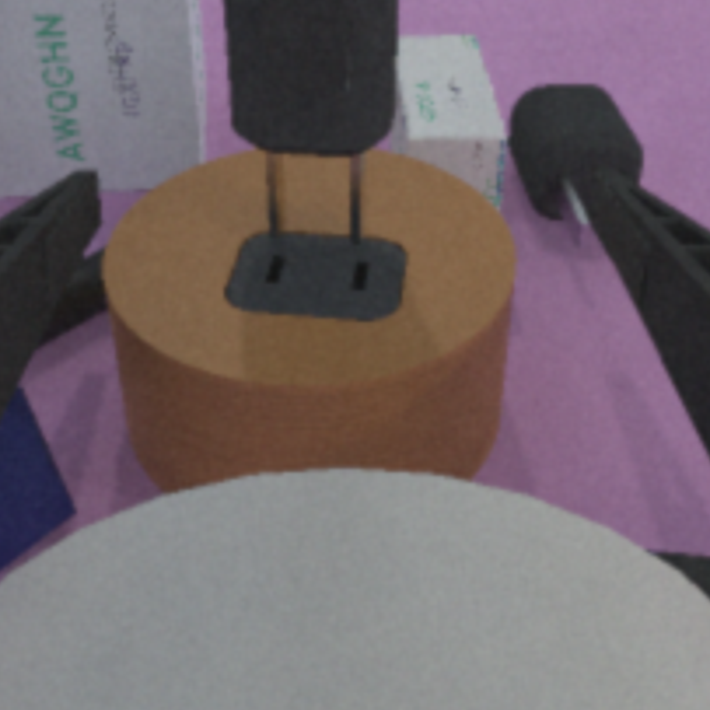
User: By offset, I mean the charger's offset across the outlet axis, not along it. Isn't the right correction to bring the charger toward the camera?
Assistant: Yes
